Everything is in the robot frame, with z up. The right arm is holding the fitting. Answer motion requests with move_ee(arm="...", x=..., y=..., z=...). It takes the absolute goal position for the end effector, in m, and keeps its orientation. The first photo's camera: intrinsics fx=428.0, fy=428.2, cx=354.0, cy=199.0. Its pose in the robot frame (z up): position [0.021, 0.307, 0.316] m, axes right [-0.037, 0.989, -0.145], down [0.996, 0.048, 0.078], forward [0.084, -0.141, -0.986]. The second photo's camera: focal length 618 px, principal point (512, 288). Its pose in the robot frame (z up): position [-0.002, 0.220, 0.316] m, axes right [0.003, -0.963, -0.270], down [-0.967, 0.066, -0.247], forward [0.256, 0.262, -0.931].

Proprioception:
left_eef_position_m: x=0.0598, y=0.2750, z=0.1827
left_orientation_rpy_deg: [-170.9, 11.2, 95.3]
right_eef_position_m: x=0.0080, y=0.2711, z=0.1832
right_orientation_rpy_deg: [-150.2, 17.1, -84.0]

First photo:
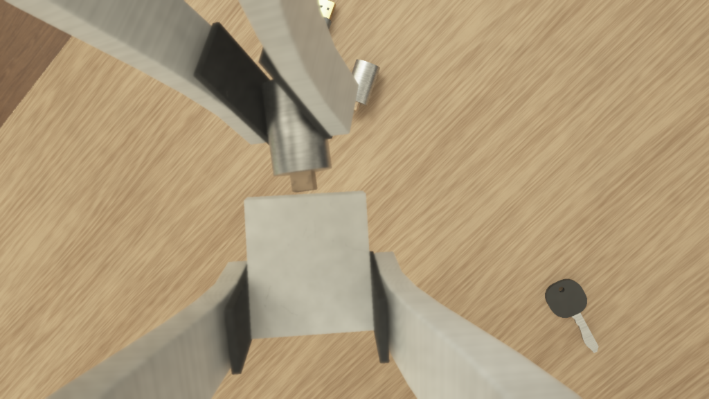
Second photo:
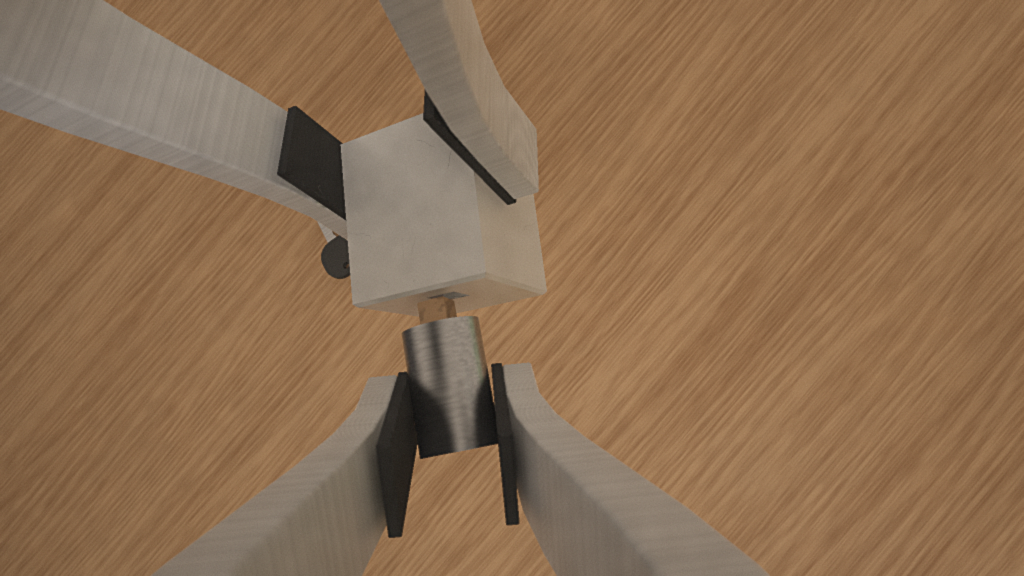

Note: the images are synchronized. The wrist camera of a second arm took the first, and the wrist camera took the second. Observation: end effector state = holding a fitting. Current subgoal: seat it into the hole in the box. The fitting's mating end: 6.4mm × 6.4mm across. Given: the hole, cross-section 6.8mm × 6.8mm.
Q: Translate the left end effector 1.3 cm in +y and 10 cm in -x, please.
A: move_ee(arm="left", x=-0.0402, y=0.2880, z=0.1827)
